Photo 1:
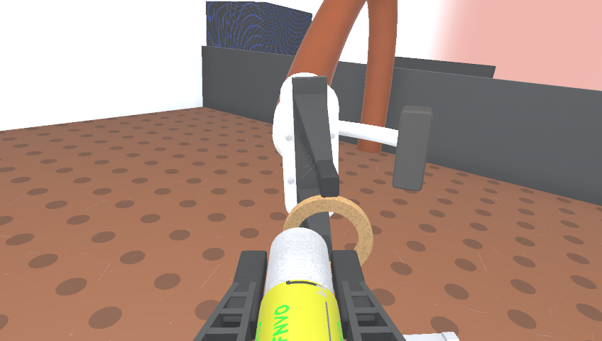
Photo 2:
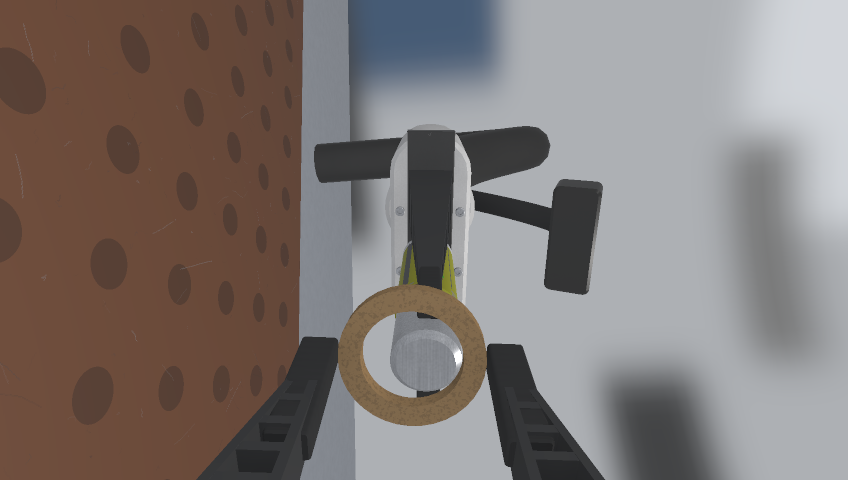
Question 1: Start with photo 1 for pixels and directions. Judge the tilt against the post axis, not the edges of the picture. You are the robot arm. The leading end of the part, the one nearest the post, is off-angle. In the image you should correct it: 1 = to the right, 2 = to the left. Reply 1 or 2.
1

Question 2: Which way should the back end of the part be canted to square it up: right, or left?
It should be canted left.

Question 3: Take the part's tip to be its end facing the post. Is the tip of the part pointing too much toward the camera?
Yes

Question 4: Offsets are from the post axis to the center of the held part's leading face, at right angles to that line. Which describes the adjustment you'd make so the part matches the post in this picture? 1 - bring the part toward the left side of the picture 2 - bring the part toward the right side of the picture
1

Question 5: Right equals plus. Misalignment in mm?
12.0 mm

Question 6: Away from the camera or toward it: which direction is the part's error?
Away from the camera.
